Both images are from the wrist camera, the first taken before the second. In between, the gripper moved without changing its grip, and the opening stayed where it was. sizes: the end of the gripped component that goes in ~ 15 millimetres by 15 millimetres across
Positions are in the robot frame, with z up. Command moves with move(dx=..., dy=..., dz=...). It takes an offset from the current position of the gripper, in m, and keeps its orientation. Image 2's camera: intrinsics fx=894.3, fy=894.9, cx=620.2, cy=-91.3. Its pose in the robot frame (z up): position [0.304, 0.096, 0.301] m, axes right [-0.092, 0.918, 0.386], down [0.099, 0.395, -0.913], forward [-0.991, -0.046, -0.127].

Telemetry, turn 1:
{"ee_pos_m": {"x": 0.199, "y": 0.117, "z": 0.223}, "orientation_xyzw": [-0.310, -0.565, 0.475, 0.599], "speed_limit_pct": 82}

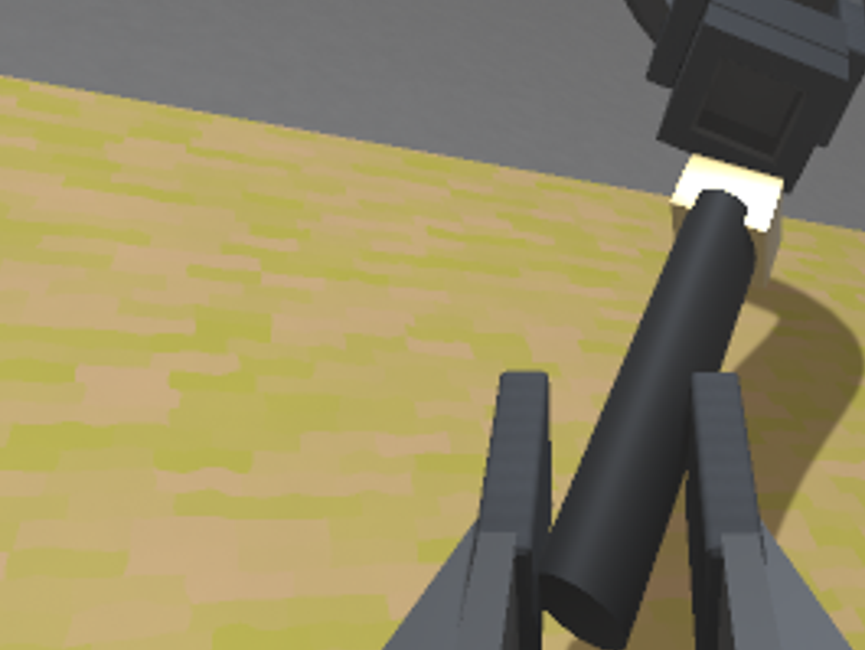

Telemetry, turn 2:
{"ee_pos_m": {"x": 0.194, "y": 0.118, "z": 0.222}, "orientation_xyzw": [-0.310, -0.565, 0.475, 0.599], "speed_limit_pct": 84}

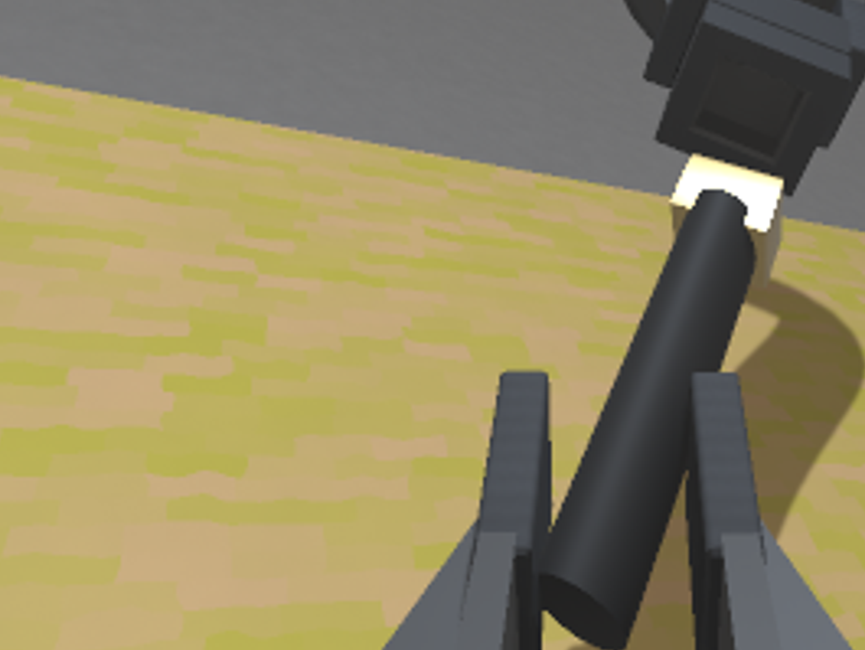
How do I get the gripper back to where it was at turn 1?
move(dx=0.005, dy=-0.001, dz=0.001)
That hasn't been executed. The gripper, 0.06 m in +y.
move(dx=0.000, dy=0.060, dz=0.000)
